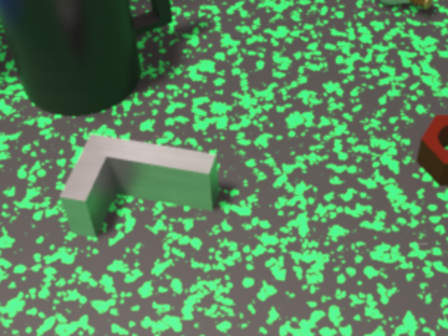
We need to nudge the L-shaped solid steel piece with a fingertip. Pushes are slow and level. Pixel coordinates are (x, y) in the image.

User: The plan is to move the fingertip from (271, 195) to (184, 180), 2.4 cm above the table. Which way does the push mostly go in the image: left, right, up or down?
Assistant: left

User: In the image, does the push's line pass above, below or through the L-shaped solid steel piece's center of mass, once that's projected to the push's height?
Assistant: Through it

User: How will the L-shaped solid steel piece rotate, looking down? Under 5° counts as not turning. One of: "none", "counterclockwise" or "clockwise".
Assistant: none
